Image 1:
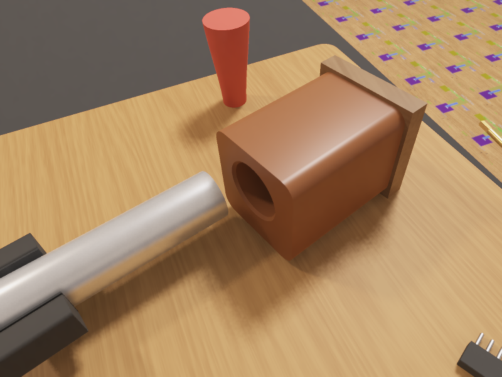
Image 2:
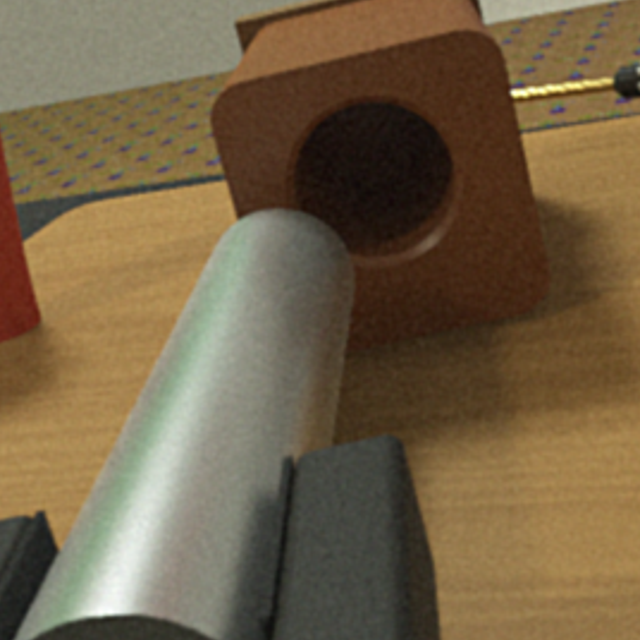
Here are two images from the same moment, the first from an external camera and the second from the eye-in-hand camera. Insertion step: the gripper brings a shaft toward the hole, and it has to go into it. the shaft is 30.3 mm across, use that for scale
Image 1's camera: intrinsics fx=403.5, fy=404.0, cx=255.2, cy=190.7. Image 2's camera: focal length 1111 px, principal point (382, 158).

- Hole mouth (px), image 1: (252, 191)
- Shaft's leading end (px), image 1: (213, 193)
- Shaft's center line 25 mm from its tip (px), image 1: (176, 214)
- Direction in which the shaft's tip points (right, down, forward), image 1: [0.80, -0.47, 0.37]
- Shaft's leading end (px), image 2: (281, 278)
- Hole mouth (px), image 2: (374, 183)
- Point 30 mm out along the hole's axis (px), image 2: (374, 229)
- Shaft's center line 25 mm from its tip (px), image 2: (265, 329)
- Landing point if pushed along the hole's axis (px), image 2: (286, 257)
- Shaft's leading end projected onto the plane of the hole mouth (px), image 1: (230, 183)
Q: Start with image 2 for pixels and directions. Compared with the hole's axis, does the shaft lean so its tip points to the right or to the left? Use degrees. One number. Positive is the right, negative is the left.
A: 2
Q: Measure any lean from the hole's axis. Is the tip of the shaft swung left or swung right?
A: It's swung right.
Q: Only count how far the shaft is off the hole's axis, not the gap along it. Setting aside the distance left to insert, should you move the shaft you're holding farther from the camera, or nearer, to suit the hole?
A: Nearer
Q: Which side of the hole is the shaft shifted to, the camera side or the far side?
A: The far side, 19.0 mm.
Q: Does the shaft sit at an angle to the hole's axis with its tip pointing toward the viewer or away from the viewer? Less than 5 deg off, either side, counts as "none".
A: none
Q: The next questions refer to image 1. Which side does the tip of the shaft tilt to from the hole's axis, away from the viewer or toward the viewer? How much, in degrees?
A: 1 deg toward
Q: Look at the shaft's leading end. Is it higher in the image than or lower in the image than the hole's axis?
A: Higher
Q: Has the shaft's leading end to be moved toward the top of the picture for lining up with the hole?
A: No
